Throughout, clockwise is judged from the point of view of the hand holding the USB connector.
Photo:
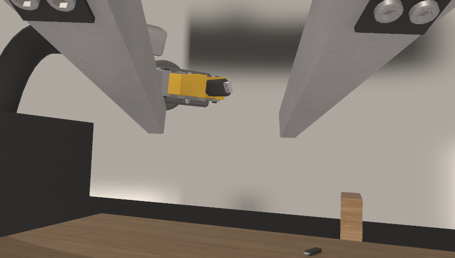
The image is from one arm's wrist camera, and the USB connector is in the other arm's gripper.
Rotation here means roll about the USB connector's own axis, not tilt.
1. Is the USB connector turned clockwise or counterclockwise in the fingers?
clockwise
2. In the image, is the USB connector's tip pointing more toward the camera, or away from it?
toward
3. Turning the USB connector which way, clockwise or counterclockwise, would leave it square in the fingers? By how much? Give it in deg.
counterclockwise, 25.5 degrees
